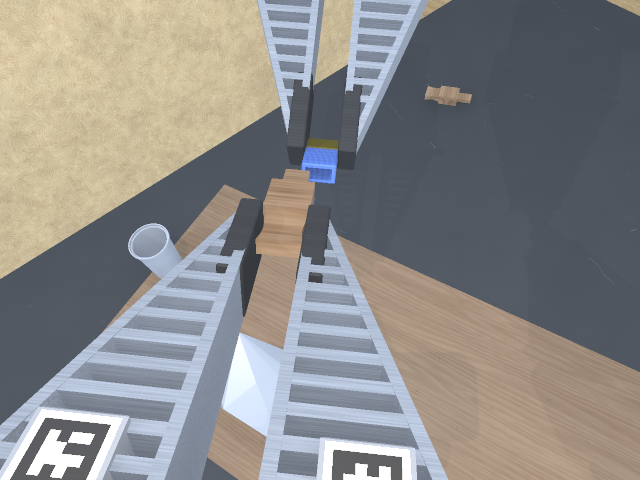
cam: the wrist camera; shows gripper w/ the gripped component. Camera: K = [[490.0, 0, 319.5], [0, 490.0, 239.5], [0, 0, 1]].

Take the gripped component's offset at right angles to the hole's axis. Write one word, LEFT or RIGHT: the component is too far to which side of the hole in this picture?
LEFT
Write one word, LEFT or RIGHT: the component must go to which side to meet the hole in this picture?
RIGHT
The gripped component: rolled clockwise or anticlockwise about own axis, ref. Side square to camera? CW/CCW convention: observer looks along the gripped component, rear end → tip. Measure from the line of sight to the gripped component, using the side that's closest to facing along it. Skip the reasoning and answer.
Anticlockwise
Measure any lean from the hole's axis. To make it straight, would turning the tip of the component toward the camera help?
No
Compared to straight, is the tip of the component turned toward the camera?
Yes
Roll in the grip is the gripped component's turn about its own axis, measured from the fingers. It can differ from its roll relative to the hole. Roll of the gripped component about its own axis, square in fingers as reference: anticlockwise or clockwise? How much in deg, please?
0°
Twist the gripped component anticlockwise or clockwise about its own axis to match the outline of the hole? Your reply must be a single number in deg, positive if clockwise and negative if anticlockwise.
0
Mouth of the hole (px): [318, 173]
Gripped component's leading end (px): [297, 173]
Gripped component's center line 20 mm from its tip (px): [290, 203]
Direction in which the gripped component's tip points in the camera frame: [0.09, -0.61, 0.79]
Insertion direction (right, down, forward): [0.08, -0.58, 0.81]
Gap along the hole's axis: 2.4 mm
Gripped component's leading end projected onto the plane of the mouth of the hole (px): [298, 170]
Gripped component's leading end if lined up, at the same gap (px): [317, 176]
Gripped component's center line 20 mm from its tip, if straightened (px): [290, 201]
